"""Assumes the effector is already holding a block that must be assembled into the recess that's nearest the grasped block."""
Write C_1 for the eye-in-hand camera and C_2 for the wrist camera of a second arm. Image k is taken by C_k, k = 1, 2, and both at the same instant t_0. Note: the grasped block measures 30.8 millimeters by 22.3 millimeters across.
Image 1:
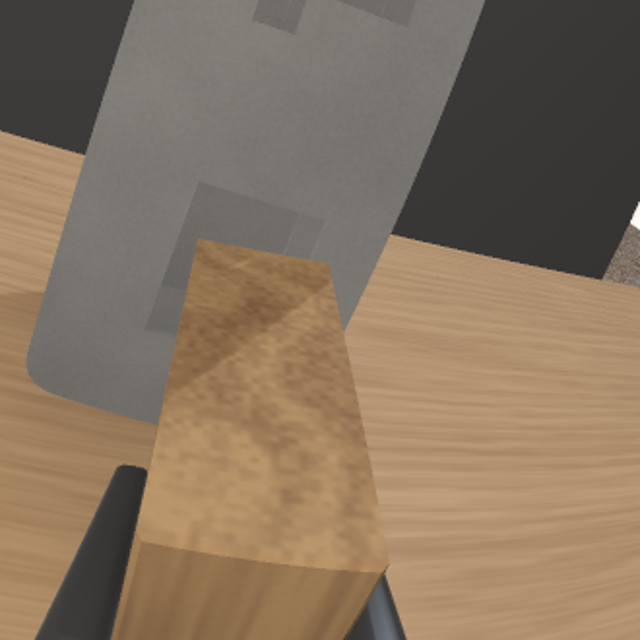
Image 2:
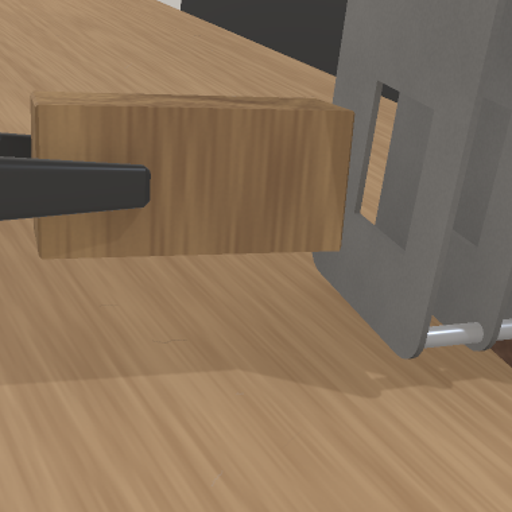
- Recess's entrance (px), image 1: [233, 278]
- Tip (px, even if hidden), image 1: [244, 326]
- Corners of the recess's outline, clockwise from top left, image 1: [198, 180], [328, 221], [264, 363], [144, 329]
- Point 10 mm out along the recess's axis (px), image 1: [235, 303]
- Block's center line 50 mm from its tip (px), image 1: [234, 536]
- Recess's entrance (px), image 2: [390, 166]
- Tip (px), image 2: [329, 172]
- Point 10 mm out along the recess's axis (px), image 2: [352, 167]
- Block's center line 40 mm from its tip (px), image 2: [157, 172]
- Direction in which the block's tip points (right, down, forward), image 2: [0.96, -0.04, 0.27]
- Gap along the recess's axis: 16.6 mm
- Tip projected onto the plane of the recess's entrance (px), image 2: [393, 171]
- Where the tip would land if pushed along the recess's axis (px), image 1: [240, 283]
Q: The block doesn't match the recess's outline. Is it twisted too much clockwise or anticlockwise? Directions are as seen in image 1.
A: anticlockwise
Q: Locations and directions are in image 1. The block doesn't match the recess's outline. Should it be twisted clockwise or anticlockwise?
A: clockwise
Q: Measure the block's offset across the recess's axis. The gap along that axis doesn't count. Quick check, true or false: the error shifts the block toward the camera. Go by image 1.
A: False
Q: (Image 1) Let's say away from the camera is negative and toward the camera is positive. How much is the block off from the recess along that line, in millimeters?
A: -1.1 mm
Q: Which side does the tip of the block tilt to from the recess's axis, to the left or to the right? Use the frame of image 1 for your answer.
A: Right
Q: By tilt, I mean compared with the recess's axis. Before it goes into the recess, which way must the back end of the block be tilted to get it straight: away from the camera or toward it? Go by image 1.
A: The back end must be tilted 1.5° away from the camera.
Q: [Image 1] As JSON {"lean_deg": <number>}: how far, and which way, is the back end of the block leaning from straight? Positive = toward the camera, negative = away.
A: {"lean_deg": 1.5}
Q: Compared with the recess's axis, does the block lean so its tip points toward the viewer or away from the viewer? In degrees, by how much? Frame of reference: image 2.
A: Toward, 3.8°
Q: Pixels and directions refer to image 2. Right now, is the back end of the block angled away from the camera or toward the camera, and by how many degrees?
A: Away from the camera, 3.8 degrees
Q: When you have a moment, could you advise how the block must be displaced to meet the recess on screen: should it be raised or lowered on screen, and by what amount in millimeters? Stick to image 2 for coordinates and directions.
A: Raised, 1.0 mm
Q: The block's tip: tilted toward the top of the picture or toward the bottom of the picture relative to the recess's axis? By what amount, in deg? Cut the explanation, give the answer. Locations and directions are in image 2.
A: Down, 1.3°
